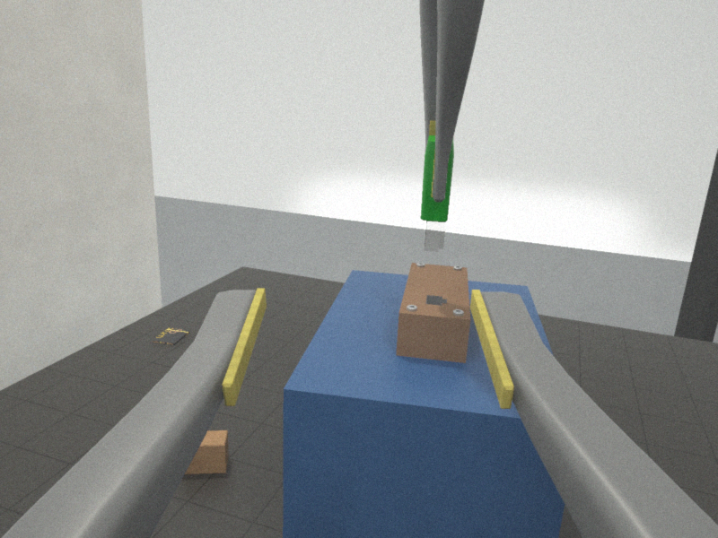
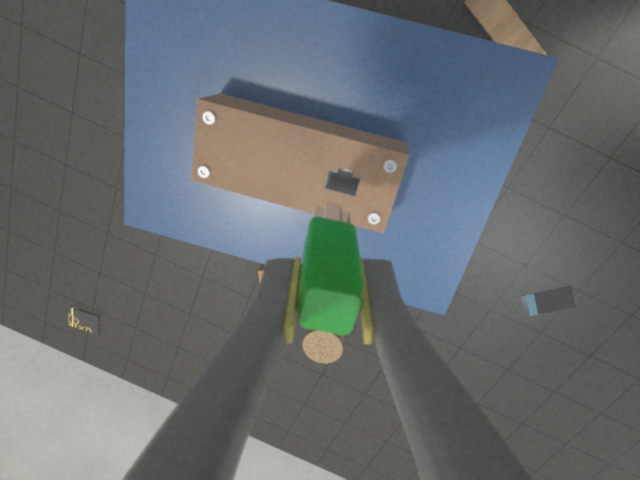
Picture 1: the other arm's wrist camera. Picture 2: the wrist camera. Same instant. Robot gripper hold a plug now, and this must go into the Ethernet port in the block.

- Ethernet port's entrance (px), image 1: [434, 300]
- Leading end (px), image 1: [431, 246]
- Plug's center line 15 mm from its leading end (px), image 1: [434, 216]
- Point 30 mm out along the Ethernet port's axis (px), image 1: [439, 241]
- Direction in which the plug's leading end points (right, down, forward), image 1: [-0.02, 0.90, 0.44]
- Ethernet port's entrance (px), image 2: [342, 183]
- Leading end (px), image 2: [329, 217]
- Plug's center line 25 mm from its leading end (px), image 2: [329, 254]
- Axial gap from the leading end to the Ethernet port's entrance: 27.2 mm
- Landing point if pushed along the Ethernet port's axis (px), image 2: [340, 192]
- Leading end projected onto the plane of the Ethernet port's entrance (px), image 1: [427, 299]
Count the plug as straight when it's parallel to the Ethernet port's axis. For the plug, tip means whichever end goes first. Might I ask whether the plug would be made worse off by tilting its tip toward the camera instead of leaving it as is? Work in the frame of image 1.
No
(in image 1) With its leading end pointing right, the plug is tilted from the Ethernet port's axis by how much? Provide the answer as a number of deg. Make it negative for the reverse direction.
0
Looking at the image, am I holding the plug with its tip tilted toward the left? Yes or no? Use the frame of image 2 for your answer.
Yes
